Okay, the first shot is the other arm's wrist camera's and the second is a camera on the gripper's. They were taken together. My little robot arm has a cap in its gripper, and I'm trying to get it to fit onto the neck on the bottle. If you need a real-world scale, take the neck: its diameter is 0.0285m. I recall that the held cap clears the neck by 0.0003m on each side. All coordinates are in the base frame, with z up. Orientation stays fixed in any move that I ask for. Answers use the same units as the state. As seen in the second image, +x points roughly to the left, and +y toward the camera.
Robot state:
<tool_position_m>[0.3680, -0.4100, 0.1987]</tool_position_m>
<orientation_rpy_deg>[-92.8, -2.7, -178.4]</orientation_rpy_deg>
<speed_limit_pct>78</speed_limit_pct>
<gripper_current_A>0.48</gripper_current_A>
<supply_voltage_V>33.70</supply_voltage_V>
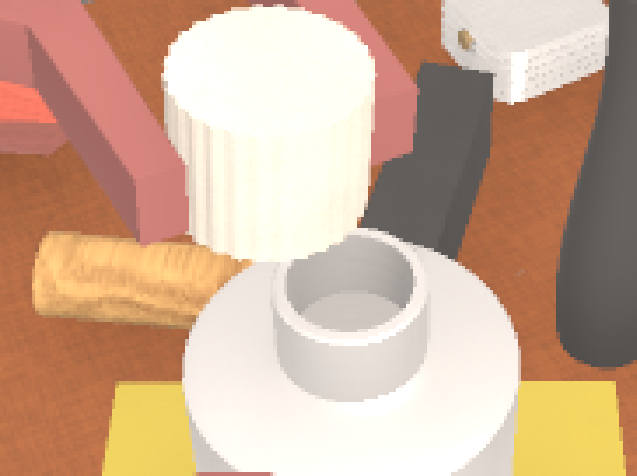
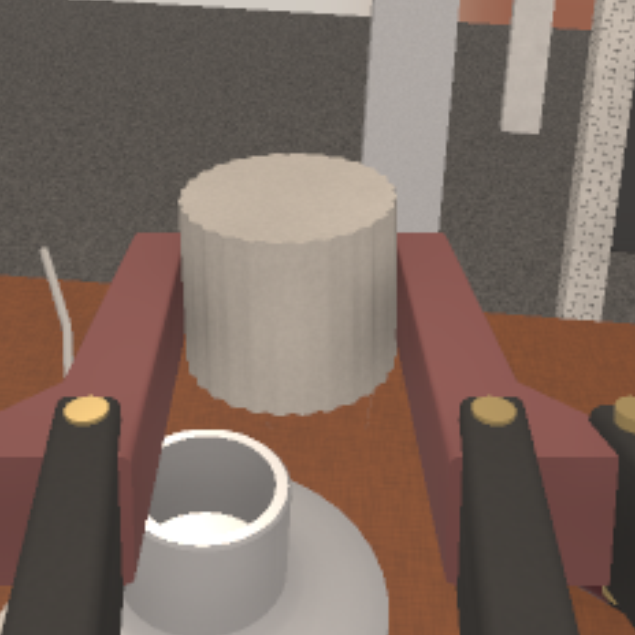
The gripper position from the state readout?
[0.3680, -0.4100, 0.1987]
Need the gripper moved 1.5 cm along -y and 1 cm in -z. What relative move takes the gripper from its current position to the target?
[0.0000, -0.0150, -0.0100]
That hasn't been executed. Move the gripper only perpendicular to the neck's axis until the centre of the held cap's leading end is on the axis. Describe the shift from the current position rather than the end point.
[0.0130, -0.0022, 0.0000]
